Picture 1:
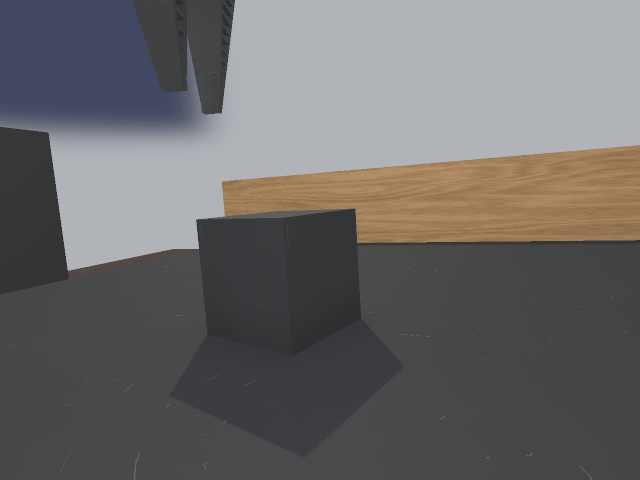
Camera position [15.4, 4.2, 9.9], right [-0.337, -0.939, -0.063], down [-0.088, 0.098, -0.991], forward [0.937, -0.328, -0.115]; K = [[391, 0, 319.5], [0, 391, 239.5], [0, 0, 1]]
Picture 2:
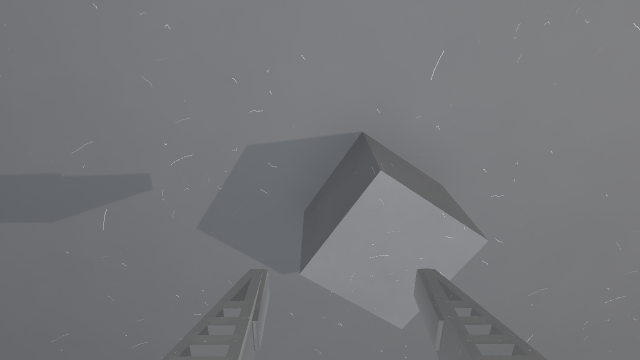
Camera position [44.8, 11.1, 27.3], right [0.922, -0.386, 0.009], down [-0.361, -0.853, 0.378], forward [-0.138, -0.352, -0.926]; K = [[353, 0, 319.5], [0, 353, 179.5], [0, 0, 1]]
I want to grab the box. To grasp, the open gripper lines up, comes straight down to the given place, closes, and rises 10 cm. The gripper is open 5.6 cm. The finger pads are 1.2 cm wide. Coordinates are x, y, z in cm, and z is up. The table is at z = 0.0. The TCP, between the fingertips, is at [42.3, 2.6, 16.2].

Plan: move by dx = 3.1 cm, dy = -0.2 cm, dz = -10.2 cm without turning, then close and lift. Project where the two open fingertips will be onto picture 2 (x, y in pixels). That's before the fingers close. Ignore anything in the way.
[333, 166] and [420, 166]

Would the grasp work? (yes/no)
no

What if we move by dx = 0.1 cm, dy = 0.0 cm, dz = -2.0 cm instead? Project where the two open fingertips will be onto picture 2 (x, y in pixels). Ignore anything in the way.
[276, 252] and [405, 251]

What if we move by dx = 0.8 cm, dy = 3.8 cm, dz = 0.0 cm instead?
[242, 190] and [405, 190]

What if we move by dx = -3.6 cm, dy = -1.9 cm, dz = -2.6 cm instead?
[226, 299] and [341, 299]

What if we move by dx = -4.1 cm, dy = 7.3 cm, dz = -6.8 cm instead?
[149, 112] and [260, 112]

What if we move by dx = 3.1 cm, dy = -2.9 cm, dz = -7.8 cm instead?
[351, 217] and [444, 217]

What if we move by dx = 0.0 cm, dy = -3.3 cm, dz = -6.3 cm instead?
[307, 255] and [403, 255]

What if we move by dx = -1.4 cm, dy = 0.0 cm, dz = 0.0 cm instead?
[237, 293] and [381, 293]
